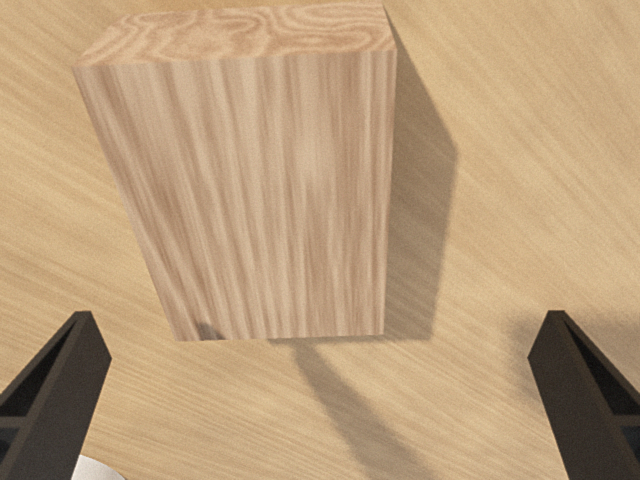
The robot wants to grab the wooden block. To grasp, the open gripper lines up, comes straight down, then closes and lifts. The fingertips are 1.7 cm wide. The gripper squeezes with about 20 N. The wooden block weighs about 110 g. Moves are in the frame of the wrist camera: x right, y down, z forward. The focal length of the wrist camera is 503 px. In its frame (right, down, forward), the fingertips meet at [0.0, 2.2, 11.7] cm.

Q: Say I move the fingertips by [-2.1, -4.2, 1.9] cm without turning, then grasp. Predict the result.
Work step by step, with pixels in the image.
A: Open fingertips: [53, 167] and [428, 166]
Their height above the table: 1.5 cm
Way in: clear.
The fingers overlap it by 1.9 cm from their tips.
Width at the pads: 6.4 cm
Once gripped, the pads press on it head-on.
Weight: about 110 g
Center of mass: [265, 191], 0.7 cm horizontally from the middle of where it's gripped
The pads can hold that.
Answer: It's held firmly, and lifts cleanly.
